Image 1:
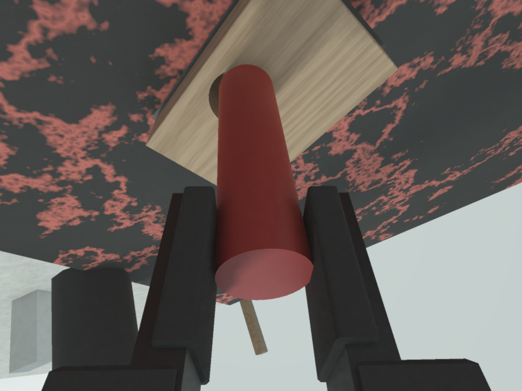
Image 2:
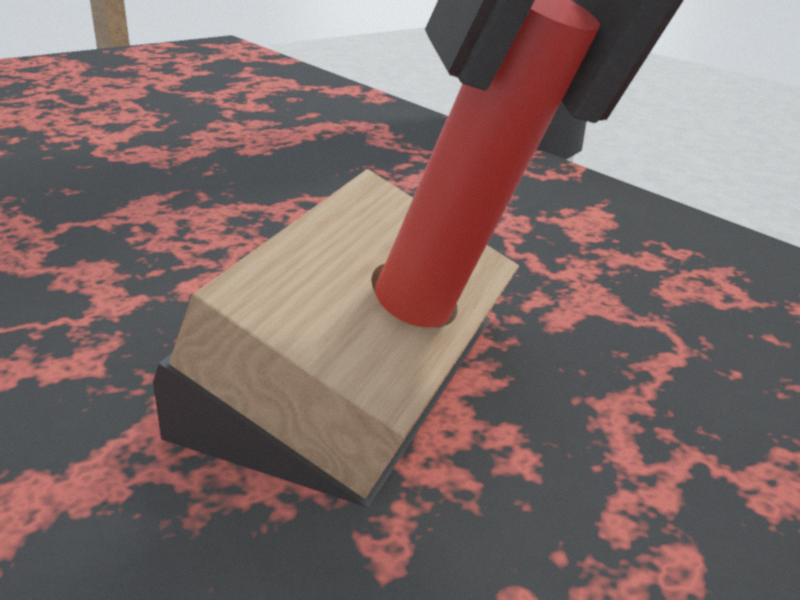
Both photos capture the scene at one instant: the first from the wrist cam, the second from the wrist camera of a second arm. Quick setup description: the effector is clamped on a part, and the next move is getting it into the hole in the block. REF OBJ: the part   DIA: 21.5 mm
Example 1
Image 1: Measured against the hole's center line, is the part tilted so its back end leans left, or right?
Right
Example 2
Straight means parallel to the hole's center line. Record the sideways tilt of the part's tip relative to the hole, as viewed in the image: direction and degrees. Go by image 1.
Left, 3.3°
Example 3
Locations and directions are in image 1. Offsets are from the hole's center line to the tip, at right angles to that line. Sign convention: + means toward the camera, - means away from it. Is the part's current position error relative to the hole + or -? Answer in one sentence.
The error is +.
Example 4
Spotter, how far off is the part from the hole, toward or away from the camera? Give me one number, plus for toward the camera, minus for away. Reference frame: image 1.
+4.7 mm
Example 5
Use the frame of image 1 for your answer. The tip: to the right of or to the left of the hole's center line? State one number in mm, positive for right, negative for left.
2.2
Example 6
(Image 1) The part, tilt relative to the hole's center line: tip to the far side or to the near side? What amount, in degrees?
Near side, 1.2 degrees
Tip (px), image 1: [246, 91]
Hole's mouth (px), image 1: [240, 100]
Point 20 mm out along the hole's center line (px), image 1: [239, 126]
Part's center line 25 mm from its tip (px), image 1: [249, 127]
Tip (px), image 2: [413, 299]
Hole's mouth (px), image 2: [415, 293]
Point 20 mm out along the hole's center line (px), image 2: [446, 237]
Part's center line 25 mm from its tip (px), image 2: [448, 225]
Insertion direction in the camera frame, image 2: [-0.40, 0.72, 0.57]
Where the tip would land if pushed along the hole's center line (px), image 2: [411, 303]
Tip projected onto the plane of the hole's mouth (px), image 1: [246, 89]
